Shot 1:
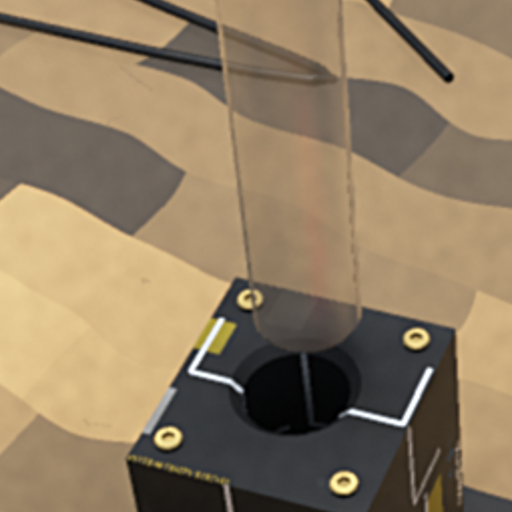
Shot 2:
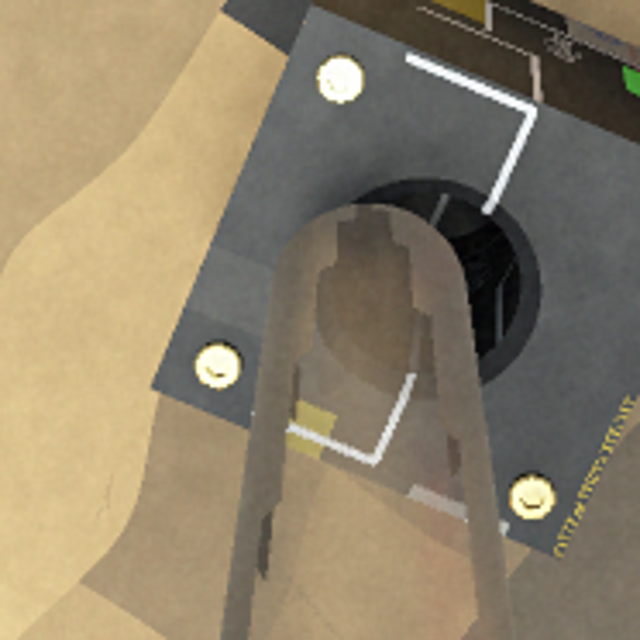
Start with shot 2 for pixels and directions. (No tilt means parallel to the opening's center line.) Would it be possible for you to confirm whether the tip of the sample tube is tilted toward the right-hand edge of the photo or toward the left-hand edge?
It is tilted toward the left-hand edge.
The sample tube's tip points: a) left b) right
a
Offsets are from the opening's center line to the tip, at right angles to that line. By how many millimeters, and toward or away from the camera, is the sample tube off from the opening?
3 mm toward the camera.
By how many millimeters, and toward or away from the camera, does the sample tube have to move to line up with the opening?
3 mm away from the camera.
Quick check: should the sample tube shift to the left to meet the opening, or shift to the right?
It should shift to the right.
